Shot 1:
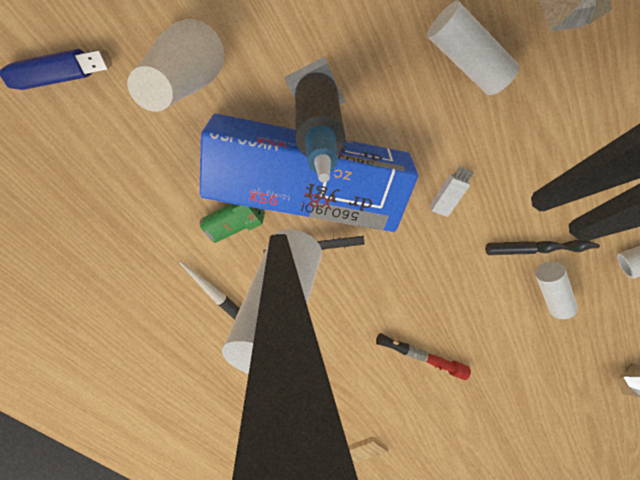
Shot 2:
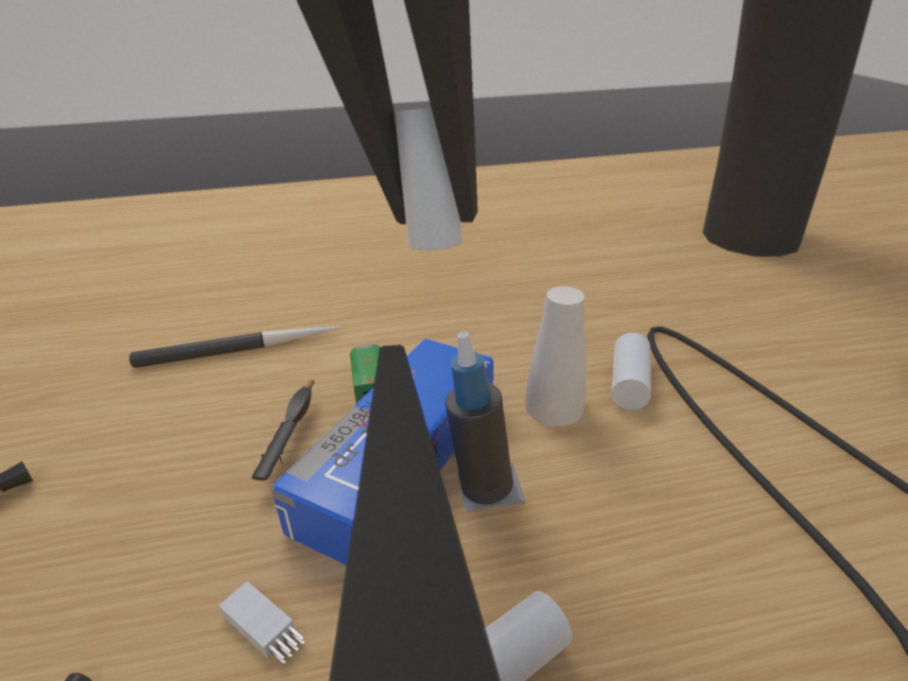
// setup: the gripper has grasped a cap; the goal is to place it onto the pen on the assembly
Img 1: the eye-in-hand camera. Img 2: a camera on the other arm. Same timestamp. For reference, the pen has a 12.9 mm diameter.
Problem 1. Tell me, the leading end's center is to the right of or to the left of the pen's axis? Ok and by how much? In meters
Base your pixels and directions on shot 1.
0.011 m left
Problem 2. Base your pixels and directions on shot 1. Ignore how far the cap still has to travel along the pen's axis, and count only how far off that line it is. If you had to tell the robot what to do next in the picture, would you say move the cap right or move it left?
I'd say move it right.
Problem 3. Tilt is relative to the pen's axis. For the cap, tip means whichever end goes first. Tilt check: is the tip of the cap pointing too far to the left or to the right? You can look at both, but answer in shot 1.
right
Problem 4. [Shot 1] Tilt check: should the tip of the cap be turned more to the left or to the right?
left
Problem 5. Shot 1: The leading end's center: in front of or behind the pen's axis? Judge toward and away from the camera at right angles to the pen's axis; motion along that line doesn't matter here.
Behind
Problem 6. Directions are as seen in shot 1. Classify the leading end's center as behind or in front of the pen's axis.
Behind
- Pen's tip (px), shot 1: (324, 178)
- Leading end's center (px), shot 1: (296, 248)
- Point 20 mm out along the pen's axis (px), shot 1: (327, 212)
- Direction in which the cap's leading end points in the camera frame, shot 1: [0.22, -0.69, 0.70]
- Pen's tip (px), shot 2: (462, 334)
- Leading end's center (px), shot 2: (435, 244)
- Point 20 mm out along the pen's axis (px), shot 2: (454, 283)
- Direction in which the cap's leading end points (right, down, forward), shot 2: [0.08, 0.94, 0.34]
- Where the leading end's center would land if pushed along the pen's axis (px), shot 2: (448, 316)
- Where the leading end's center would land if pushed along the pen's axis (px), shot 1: (296, 196)
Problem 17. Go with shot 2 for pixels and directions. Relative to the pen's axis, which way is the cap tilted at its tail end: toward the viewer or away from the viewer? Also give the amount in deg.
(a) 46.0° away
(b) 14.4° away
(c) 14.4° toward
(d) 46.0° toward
b
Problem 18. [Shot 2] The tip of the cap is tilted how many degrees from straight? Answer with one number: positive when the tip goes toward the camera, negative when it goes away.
+14.4°
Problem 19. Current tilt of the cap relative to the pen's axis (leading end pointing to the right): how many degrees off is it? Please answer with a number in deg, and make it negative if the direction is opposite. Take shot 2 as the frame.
-4.6
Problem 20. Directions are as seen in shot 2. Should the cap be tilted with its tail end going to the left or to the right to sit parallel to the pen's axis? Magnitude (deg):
4.6° left
